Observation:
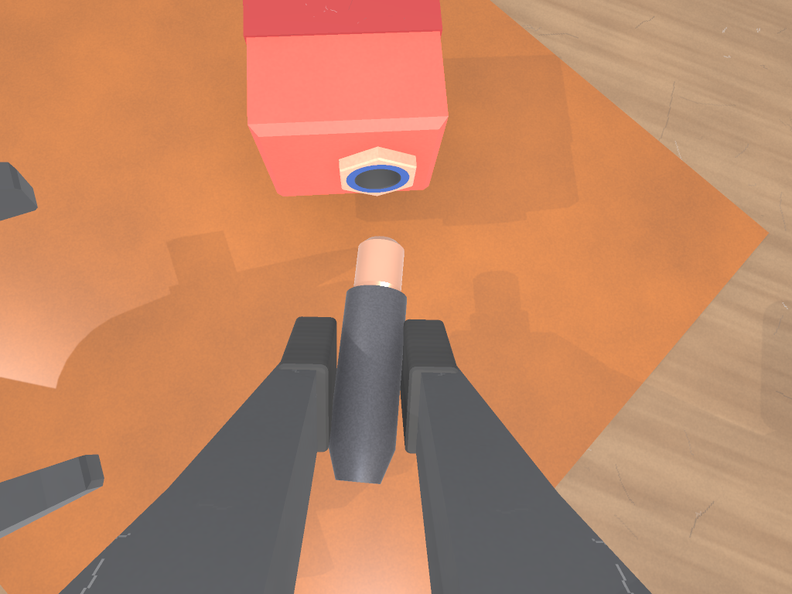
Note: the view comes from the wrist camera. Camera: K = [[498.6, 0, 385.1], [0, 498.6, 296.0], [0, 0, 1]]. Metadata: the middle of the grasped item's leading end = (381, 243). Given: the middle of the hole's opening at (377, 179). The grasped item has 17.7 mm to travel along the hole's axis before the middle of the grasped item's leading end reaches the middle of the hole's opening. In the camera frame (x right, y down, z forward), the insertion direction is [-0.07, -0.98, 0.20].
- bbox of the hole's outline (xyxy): [354, 168, 401, 189]
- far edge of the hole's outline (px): (378, 189)
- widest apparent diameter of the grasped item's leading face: 32 px
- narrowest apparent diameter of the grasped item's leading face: 15 px
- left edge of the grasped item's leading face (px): (366, 242)
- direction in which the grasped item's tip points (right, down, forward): [0.09, -0.93, 0.36]
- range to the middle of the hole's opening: 13.1 cm
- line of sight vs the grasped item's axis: 63 degrees
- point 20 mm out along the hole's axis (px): (382, 254)
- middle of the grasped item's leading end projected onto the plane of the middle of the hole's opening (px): (377, 176)
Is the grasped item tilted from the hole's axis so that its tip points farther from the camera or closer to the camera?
farther
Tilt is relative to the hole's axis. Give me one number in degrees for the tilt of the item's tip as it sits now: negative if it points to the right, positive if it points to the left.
-9°
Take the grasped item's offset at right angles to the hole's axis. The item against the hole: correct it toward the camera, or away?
away
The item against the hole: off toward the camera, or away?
toward the camera
